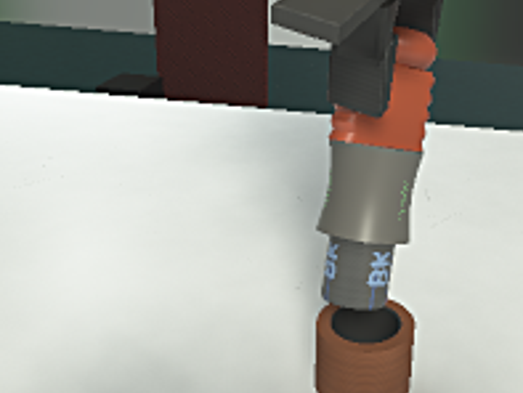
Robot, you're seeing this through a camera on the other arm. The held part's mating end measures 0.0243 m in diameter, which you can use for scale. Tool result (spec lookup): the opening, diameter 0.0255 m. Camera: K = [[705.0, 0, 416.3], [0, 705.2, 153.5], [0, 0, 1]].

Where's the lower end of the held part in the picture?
(353, 300)
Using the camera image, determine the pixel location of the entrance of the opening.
(366, 321)
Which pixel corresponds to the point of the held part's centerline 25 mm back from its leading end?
(363, 233)
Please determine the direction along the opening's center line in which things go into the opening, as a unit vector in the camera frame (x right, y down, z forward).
[-0.07, 0.93, 0.36]
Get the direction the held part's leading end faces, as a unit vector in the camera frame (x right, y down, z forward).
[-0.15, 0.99, 0.03]
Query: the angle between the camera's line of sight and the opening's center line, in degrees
55.4
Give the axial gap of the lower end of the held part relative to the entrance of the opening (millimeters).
10.7
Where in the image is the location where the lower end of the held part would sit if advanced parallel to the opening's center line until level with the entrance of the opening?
(352, 324)
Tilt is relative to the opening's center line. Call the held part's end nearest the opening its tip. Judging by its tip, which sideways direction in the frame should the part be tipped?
Right
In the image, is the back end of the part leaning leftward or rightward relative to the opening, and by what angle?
Rightward, 5.9°
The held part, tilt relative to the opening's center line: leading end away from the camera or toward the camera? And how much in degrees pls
18.8° toward
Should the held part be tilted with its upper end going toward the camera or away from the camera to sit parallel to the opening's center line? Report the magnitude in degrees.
18.8° toward
